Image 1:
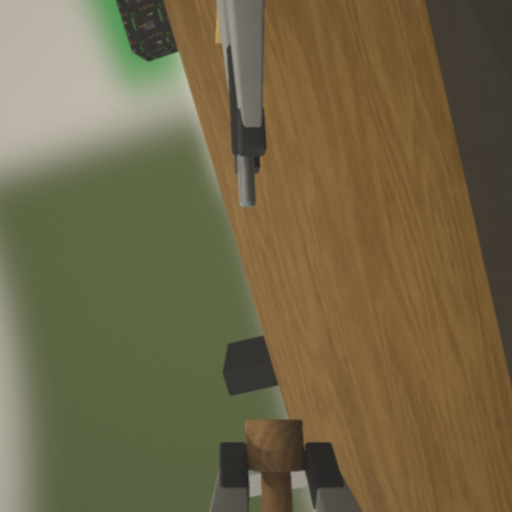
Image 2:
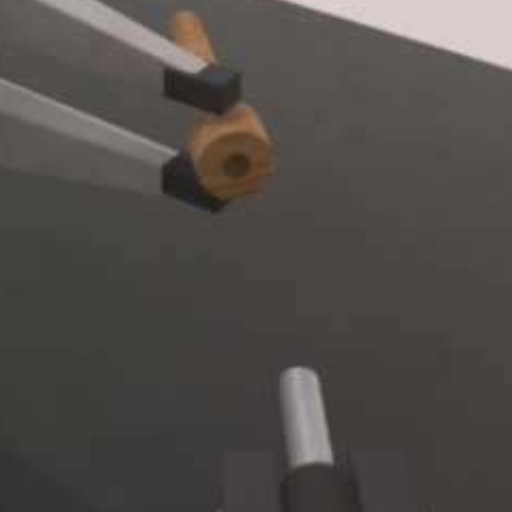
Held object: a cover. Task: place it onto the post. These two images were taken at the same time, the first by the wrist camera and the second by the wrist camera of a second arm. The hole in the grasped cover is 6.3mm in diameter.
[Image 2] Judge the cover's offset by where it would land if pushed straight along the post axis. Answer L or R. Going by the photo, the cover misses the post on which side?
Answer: L
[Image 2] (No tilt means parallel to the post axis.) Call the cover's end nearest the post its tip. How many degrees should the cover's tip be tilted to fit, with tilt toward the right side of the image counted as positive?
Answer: -7.8°
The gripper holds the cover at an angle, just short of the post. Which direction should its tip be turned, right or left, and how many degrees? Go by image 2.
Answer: Left, 7.8 degrees
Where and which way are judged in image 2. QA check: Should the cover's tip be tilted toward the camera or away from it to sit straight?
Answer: The tip should be tilted 3.5° toward the camera.
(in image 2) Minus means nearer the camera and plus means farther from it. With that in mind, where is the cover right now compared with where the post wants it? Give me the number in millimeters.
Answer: +2.8 mm
